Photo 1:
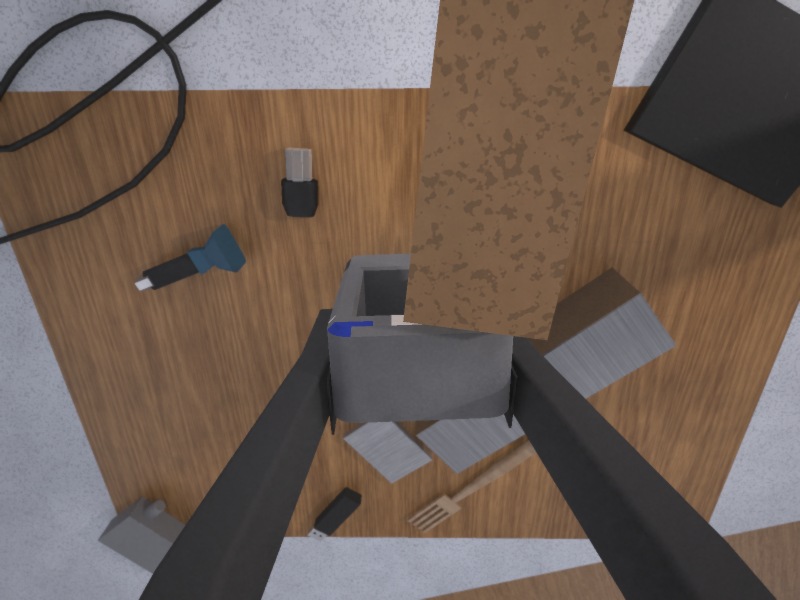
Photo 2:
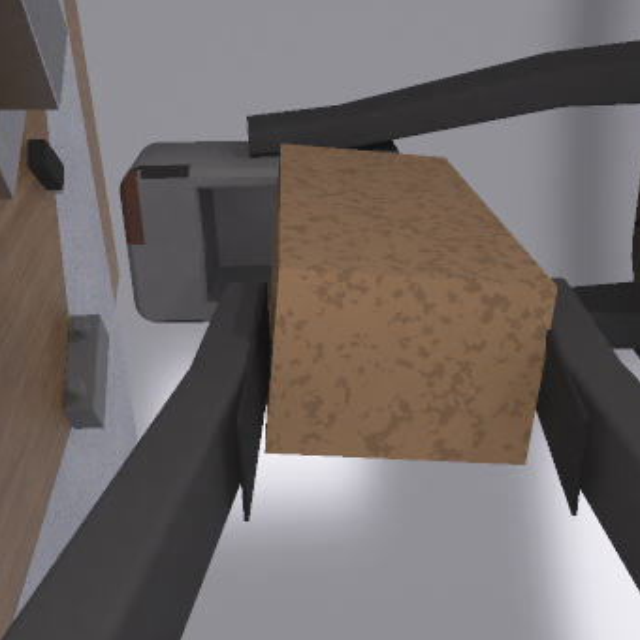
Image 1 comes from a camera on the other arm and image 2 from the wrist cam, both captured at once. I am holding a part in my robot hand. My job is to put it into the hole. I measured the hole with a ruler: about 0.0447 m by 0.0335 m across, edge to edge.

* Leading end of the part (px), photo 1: (469, 294)
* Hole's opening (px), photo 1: (417, 285)
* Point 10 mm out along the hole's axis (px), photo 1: (416, 252)
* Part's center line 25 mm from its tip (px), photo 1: (486, 195)
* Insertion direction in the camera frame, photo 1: [0.02, 0.94, 0.33]
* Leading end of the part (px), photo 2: (357, 208)
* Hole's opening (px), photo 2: (286, 247)
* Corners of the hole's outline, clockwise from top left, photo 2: (197, 189), (370, 187), (370, 301), (207, 303)
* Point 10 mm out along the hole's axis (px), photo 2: (284, 263)
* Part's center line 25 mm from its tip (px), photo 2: (366, 237)
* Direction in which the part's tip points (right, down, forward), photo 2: [-0.08, -0.30, 0.95]
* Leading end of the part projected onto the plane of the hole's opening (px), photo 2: (357, 204)
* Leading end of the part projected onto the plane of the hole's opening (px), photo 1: (469, 306)
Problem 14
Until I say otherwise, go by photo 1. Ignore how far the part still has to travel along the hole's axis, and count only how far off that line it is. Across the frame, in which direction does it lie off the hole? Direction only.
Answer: right
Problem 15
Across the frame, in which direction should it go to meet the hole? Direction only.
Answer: left
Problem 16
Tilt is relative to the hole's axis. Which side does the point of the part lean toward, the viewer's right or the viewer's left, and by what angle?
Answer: The viewer's left, 7°
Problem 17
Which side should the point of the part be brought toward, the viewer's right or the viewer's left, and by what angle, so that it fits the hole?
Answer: The viewer's right, 7°
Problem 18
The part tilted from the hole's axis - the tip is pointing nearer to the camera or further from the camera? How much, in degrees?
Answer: Further, 3 degrees
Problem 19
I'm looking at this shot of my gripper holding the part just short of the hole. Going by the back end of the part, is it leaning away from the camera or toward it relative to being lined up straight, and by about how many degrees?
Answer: Toward the camera, 3°
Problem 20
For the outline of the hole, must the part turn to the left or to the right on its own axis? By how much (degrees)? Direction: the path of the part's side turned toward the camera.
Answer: Right, 7 degrees
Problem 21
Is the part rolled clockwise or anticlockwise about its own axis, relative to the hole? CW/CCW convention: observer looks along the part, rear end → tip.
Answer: Clockwise
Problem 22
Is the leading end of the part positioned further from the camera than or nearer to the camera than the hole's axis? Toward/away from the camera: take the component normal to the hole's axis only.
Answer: Nearer
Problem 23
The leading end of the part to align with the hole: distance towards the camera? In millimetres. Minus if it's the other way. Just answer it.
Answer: -17.4
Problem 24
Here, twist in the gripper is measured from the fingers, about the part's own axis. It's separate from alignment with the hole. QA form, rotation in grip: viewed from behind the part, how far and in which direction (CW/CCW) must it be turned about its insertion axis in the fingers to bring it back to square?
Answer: 6° CCW
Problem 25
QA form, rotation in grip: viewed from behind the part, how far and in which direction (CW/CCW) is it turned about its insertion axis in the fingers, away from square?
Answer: 6° CW
